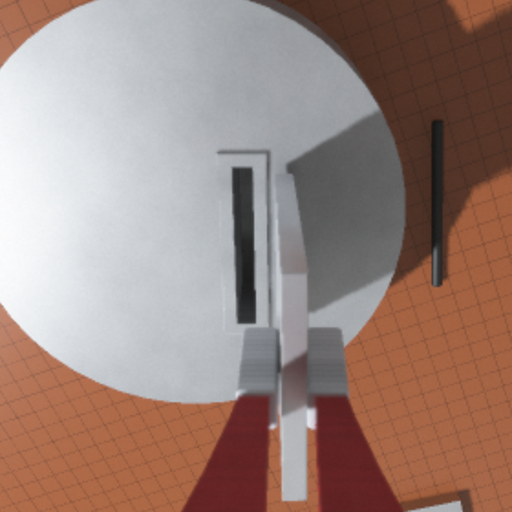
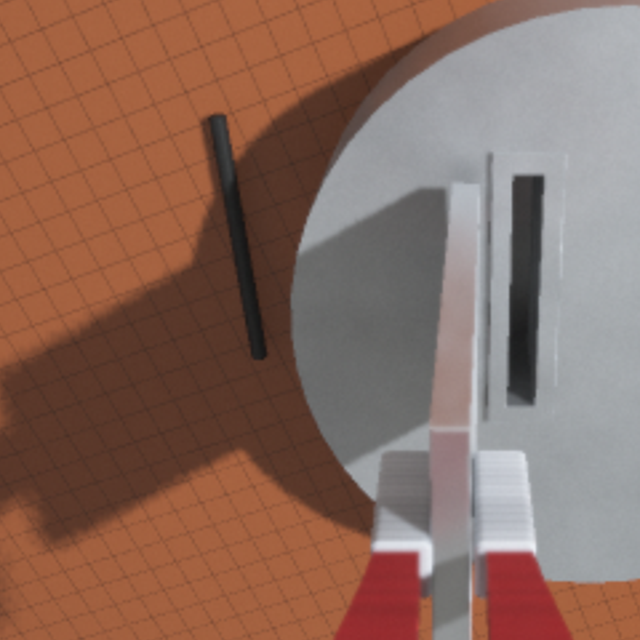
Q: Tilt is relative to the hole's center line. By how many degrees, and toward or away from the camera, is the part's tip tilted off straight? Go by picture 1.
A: 4 degrees, away from the camera.

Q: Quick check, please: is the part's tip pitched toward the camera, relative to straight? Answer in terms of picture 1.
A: No

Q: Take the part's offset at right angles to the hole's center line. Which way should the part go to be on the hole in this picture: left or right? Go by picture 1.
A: left
